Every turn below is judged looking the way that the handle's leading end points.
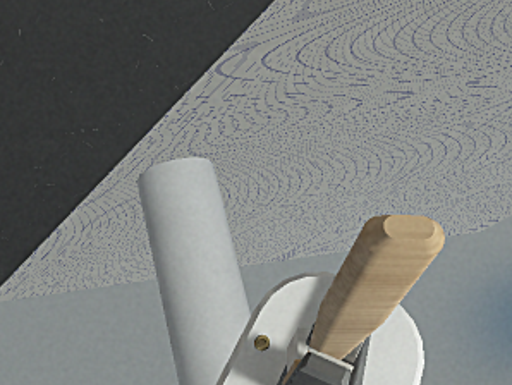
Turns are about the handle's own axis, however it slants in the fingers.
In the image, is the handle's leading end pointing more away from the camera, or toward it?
Toward
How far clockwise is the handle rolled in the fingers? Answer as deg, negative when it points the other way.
25
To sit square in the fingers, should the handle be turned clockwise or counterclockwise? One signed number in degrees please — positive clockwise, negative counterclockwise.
-25
